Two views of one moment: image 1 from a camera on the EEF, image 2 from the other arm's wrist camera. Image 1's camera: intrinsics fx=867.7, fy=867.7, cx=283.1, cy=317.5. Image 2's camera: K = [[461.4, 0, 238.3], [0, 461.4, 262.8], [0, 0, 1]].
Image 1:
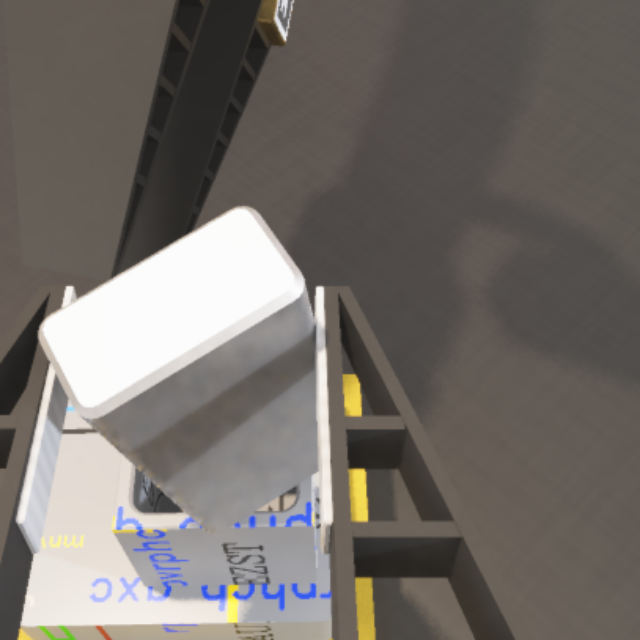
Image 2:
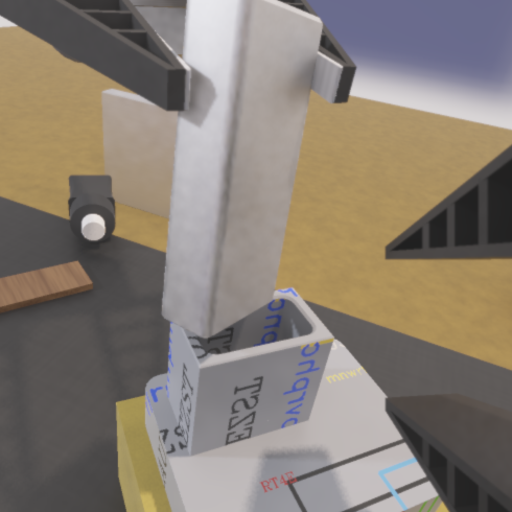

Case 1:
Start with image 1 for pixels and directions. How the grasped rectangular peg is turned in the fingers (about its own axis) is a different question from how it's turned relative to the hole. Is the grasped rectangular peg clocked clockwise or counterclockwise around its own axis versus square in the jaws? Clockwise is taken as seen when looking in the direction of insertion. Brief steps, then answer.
Across its tip, its midline runs from [196, 503] to [325, 422]
Square in the fingers, that would run from [187, 465] to [336, 459]
So it's rolled about 31° counterclockwise
Answer: Counterclockwise

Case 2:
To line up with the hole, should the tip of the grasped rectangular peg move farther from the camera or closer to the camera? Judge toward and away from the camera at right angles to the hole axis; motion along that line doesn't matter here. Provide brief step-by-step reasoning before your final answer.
Image 1: tip at [261, 462], hole at [214, 470]
Image 2: tip at [220, 308], hole at [252, 321]
Let g be the gap along the axis, d the offset away from image 1's camera, and s the offset to the right in image 1
s ≈ 9.4 mm
In image 1 it looks -1.0 mm out along the axis: 0.43 g + 0.9 d - 0.05 s = -1.0
In image 2 it looks 1.8 mm out along the axis: 0.77 g - 0.46 d - 0.45 s = 1.8
Solving: g = 5.8 mm, d = -3.4 mm
Answer: Farther

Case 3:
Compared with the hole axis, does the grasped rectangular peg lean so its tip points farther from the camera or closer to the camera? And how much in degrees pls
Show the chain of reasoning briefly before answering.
Tip at [261, 462]
50 mm back along its center line: [206, 370]
If it were straight, that would be at [238, 319]
The difference has a component of 39.8 px closer to the camera
At about 5.65 px/mm, that's 39.8 / 5.65 = 7.0 mm
Its top leans asin(7.0 / 50) = 8° that way, so its tip points farther from the camera
Answer: 8° farther

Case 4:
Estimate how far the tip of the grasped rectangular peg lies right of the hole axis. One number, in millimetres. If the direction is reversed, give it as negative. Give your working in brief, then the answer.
Tip at [261, 462], hole at [214, 470]
Gap along the axis ≈ 5.9 mm
Pushed straight in, it lands at [263, 475]
Its miss has a component of 46.5 px right
Scale that way ≈ 4.94 px/mm
Offset = 46.5 / 4.94 = 9.4 mm
Answer: 9.4

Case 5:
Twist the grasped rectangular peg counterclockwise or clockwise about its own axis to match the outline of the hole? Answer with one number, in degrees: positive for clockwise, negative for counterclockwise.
30

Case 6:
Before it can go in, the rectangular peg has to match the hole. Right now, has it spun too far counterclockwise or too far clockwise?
counterclockwise

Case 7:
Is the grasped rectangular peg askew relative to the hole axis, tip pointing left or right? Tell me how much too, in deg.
7° right

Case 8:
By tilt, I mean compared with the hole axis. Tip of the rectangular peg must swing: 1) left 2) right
1
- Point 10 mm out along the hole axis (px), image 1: [209, 449]
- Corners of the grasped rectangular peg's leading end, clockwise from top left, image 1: [180, 474], [307, 395], [343, 451], [213, 533]
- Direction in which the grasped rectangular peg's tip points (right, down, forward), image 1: [0.14, 0.42, 0.90]
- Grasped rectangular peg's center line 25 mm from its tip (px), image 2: [232, 219]
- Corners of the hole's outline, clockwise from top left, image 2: [186, 312], [289, 294], [318, 330], [208, 355]
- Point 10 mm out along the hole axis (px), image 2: [257, 293]
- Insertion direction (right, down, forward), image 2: [-0.12, 0.83, 0.54]
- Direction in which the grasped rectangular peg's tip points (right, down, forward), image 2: [-0.13, 0.92, 0.37]
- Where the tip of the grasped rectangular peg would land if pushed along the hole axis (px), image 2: [218, 325]

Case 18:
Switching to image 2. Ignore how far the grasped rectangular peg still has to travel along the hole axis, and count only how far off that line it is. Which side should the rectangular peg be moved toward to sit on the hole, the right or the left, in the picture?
right

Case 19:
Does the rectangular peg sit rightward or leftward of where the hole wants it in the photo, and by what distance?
Leftward, 9.3 mm
